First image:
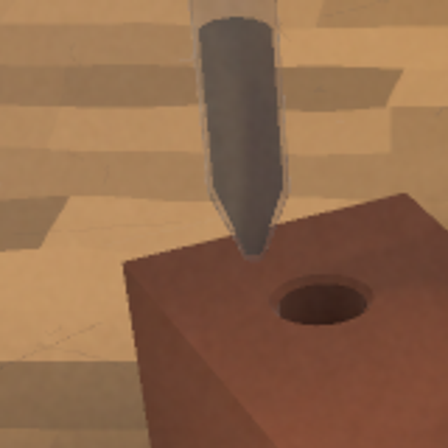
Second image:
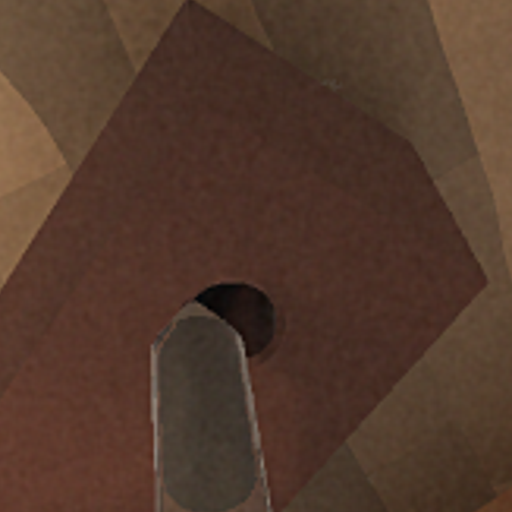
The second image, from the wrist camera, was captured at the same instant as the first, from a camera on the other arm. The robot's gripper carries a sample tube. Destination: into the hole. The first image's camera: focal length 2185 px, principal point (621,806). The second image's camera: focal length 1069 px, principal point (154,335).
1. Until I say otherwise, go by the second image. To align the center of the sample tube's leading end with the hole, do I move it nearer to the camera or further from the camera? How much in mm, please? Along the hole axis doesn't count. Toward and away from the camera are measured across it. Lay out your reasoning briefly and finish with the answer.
The second image: tip at (193,311), hole at (230,327)
The first image: tip at (254,257), hole at (321,299)
Let g be the gap along the axis, d the offset away from the second image's camera, and s the offset to the right in the second image
s ≈ -4.1 mm
In the second image it looks -2.3 mm out along the axis: 0.53 g + 0.85 d + 0.03 s = -2.3
In the first image it looks 5.5 mm out along the axis: 0.88 g - 0.23 d + 0.42 s = 5.5
Solving: g = 6.5 mm, d = -6.6 mm
Answer: 6.6 mm further
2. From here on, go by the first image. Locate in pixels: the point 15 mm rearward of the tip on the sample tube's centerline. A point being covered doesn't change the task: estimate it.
(244,141)
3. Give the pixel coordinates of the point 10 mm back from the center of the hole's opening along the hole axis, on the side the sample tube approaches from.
(314,225)
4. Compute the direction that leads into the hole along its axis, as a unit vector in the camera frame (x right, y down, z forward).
[-0.01, 0.74, 0.67]
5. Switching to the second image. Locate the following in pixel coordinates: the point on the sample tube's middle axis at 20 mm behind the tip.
(204,422)
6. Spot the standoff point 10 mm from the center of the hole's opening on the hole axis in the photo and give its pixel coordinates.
(236,374)
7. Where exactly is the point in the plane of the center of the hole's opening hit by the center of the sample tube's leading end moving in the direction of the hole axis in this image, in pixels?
(191,283)
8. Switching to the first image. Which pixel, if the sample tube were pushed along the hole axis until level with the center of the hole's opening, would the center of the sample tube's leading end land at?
(259,304)
